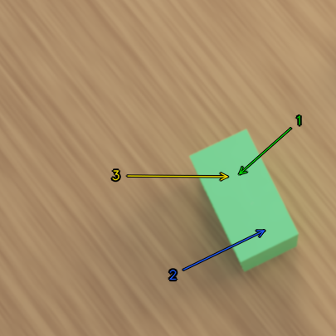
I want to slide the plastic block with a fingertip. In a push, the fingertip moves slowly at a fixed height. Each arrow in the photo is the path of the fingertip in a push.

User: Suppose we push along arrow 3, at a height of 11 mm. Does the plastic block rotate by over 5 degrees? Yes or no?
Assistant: Yes

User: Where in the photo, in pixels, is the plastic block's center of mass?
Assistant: [245, 203]

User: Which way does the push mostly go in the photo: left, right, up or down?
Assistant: right

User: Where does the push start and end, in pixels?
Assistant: From [127, 175] to [227, 176]
